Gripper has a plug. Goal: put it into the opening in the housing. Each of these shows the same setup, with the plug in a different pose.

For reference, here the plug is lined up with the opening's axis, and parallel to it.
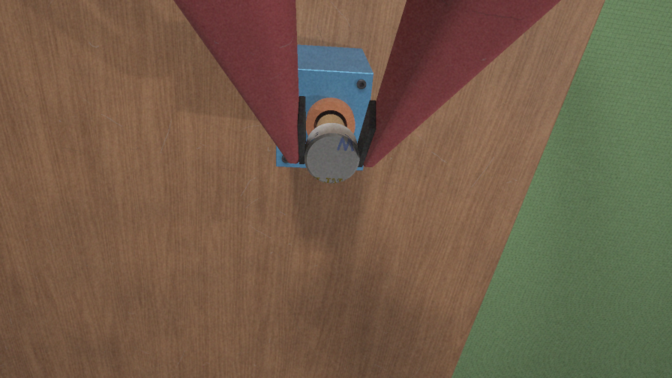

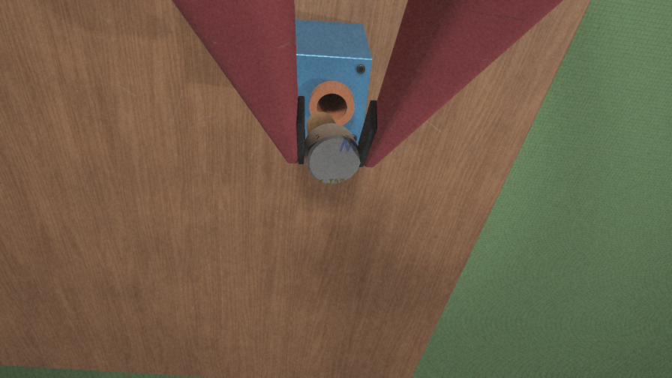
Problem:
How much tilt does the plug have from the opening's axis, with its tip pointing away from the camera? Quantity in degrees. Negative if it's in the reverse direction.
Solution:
4.5
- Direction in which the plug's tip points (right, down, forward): [-0.19, -0.52, 0.84]
